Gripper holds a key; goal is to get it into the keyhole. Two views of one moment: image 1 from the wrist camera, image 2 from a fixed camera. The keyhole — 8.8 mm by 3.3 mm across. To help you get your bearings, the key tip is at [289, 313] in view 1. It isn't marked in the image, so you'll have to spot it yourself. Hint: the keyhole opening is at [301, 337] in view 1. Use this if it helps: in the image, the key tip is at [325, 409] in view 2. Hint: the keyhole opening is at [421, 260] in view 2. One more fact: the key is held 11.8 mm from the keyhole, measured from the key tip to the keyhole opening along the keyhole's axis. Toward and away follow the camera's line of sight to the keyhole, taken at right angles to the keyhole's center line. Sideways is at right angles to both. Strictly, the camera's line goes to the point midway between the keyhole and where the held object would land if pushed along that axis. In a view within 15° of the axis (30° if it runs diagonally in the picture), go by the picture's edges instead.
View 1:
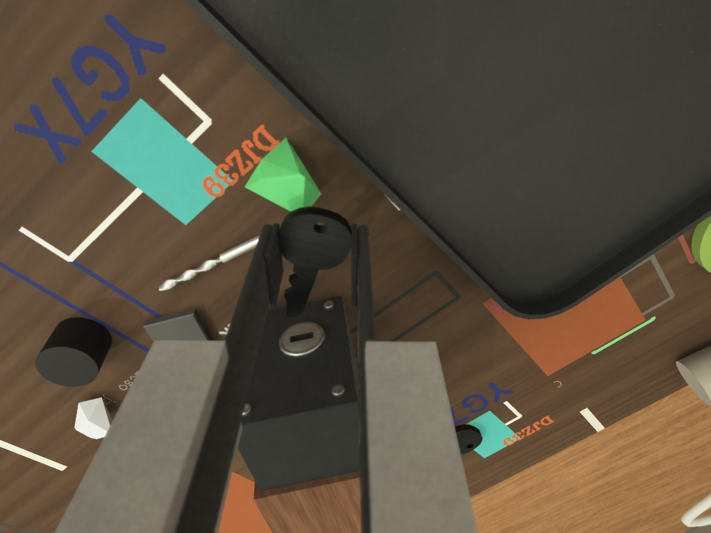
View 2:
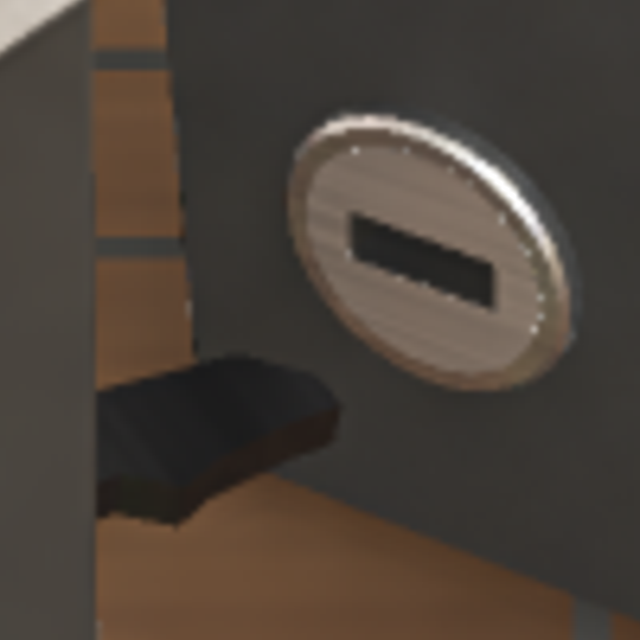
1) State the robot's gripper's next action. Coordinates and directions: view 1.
Tilt the key's tail end 22.8° left and 18.3° away from the camera, pivoting on its leading end. Roll it 6.2° counterclockwise, as seen from its tail end. Move the key 1.5 mm right. Then push it straight in.
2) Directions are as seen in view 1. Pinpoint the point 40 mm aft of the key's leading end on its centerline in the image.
[318, 231]
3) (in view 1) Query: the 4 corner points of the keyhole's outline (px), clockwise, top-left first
[289, 336], [313, 331], [313, 337], [289, 342]
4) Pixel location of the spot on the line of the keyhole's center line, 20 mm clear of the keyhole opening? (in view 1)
[288, 295]
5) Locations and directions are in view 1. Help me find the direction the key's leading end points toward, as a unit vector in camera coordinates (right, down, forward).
[-0.31, 0.68, 0.67]
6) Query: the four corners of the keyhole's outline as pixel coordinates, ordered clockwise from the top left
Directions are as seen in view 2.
[347, 209], [494, 263], [496, 312], [350, 257]
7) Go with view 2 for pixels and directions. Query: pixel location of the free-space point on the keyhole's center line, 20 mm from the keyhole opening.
[207, 496]
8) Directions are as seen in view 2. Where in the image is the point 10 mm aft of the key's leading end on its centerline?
[151, 454]
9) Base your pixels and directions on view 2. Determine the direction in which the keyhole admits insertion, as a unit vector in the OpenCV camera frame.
[0.53, -0.49, 0.69]
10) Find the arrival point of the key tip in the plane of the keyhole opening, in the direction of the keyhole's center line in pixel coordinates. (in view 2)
[448, 272]
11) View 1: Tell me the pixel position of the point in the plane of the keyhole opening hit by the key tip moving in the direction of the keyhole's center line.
[297, 337]
